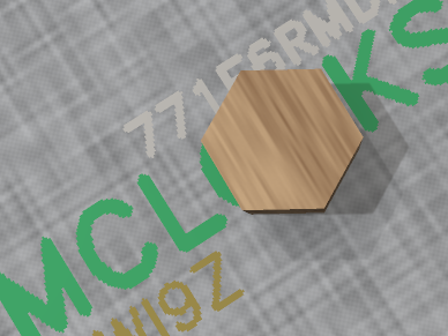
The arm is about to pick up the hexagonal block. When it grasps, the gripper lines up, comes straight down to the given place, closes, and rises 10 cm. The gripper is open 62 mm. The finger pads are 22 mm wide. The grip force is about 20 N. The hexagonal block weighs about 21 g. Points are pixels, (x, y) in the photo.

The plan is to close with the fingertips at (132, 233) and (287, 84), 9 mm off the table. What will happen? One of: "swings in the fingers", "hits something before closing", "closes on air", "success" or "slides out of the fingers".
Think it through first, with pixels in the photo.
Way in: a finger hits the hexagonal block at (287, 69).
Answer: hits something before closing
